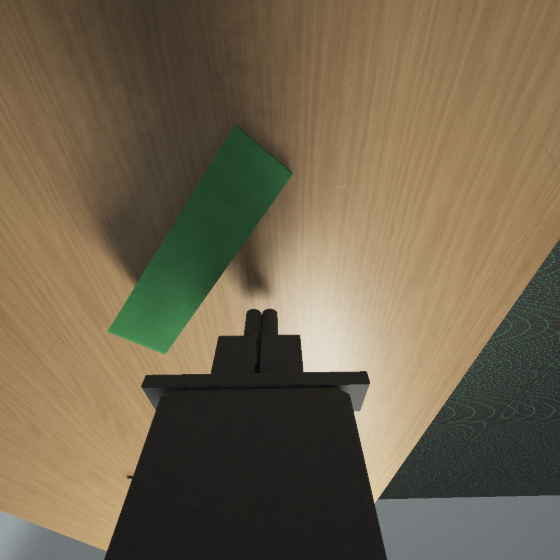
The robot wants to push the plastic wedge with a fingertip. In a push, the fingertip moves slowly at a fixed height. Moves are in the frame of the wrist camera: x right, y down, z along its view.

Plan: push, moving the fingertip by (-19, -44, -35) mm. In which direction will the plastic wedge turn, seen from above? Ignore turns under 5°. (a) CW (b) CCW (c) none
b

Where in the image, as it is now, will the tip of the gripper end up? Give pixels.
(214, 224)

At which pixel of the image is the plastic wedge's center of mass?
(183, 269)
